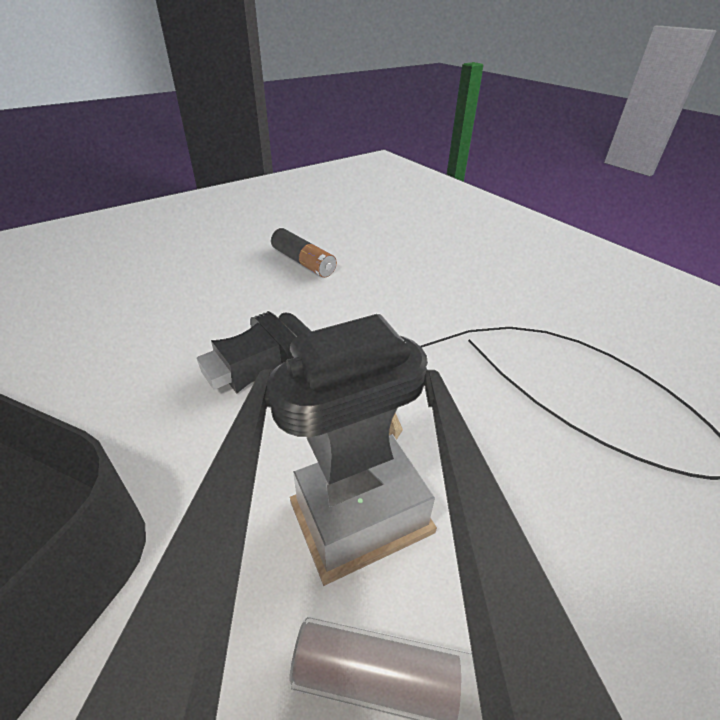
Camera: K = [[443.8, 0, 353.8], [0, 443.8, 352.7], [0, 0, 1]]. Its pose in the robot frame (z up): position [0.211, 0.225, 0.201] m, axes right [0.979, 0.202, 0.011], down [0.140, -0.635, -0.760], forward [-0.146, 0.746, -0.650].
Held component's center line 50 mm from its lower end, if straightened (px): (349, 382)
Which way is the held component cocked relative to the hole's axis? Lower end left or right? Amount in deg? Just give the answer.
0°
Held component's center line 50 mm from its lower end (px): (349, 382)
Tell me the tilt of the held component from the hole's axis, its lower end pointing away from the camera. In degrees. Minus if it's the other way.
0
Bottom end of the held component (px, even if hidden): (349, 465)
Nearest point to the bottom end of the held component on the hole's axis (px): (352, 469)
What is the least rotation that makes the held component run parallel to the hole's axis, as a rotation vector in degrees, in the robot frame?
[0, 0, 0]
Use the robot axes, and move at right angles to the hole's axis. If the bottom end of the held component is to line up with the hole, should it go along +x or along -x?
+x
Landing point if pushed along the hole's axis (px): (349, 480)
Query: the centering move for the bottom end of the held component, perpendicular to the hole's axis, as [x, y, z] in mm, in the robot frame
[1.6, -1.9, 0.0]
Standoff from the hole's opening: 11.4 mm
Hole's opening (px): (351, 484)
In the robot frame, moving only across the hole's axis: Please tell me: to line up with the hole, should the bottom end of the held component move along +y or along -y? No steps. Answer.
-y
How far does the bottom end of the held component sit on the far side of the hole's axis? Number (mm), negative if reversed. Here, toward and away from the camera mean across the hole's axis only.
+2.1
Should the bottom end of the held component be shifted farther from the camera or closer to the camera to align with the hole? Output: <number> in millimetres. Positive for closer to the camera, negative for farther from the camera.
+2.1
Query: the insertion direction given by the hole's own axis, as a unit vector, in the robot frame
[0.00, 0.00, -1.00]
